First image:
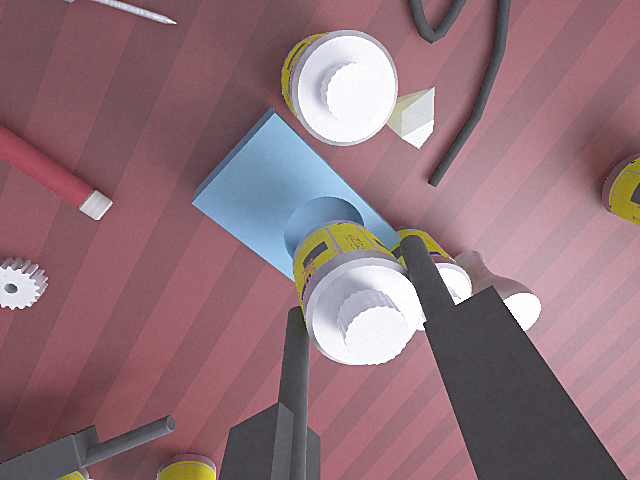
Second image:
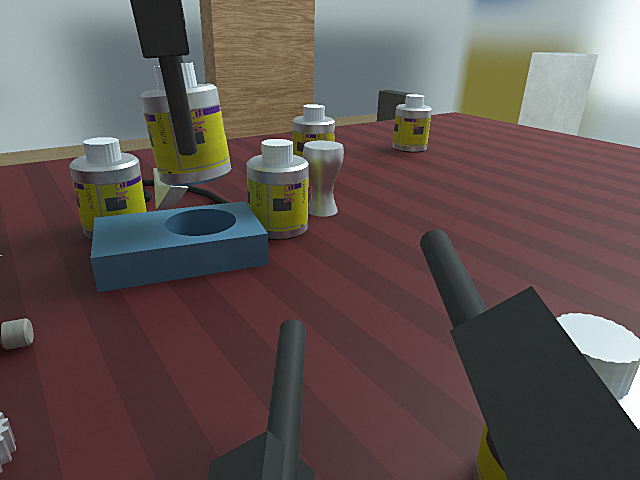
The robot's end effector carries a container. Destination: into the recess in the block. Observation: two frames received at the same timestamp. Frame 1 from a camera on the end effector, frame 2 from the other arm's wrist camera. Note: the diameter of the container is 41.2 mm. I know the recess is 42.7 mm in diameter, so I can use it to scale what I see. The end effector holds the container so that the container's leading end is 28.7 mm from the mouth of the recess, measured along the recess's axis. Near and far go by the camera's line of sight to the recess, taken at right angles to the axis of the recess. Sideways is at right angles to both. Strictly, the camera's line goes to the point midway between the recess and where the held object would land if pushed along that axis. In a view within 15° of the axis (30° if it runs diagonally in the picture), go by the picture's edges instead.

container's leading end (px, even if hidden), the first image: [336, 262]
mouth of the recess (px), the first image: [324, 235]
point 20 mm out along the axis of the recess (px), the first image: [333, 253]
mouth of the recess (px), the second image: [200, 221]
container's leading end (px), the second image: [196, 176]
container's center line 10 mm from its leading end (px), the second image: [193, 159]
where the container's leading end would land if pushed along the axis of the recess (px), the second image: [201, 221]
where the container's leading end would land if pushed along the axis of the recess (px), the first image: [324, 235]

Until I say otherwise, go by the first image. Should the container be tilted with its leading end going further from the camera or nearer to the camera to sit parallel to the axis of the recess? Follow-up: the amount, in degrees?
nearer, 7.1°
